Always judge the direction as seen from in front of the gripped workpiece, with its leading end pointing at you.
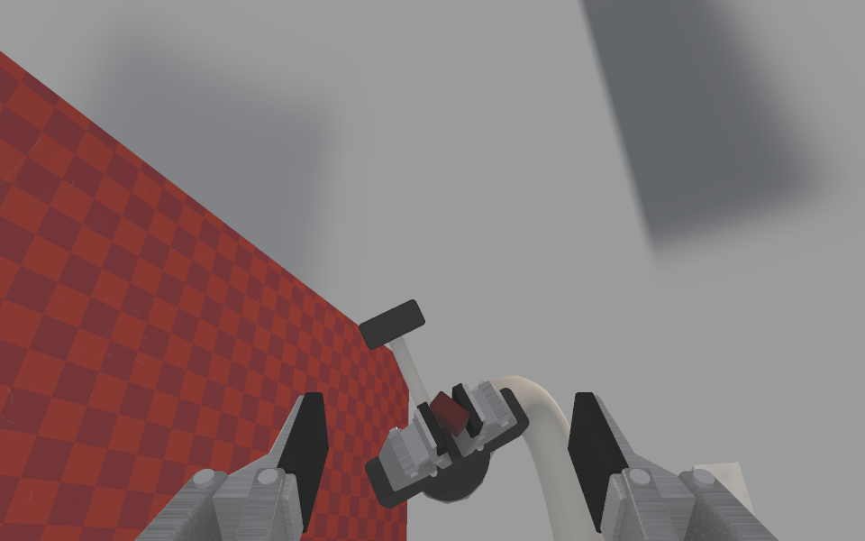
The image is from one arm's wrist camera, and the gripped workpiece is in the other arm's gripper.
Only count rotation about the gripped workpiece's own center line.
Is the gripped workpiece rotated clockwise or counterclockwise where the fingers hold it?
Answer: counterclockwise

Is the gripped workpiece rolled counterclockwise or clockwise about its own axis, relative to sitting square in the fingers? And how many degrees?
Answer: 24° counterclockwise
